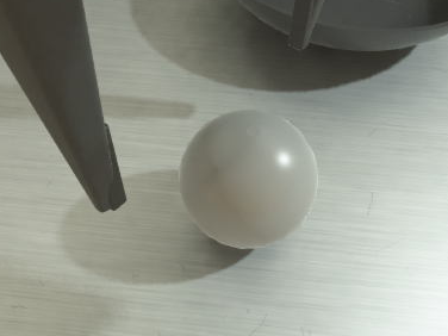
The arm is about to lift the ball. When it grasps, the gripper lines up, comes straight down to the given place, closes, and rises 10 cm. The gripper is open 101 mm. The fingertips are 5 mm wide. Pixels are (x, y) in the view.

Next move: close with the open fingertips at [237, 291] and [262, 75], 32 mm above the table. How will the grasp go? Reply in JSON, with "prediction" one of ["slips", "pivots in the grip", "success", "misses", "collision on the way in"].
{"prediction": "success"}
